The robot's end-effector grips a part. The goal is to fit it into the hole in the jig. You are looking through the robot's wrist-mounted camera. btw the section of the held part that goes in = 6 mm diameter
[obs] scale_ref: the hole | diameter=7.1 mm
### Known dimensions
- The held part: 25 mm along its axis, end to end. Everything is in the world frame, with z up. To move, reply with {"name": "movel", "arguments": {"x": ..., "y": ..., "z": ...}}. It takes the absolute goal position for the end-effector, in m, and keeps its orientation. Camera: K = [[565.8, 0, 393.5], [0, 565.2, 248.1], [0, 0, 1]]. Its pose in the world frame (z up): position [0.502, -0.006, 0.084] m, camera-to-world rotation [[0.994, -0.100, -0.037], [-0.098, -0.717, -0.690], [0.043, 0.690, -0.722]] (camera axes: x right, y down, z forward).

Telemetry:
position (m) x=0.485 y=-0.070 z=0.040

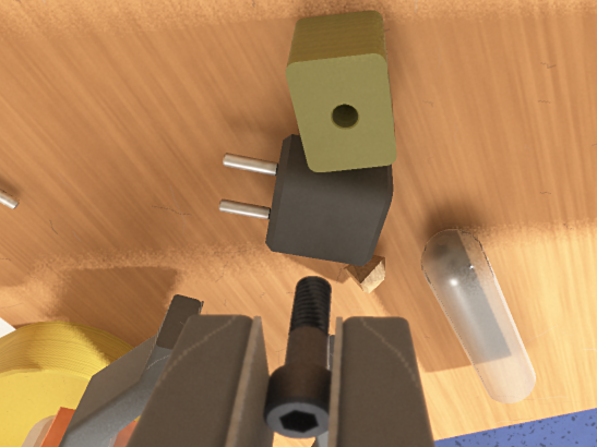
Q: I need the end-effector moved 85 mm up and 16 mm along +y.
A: {"name": "movel", "arguments": {"x": 0.485, "y": -0.054, "z": 0.125}}
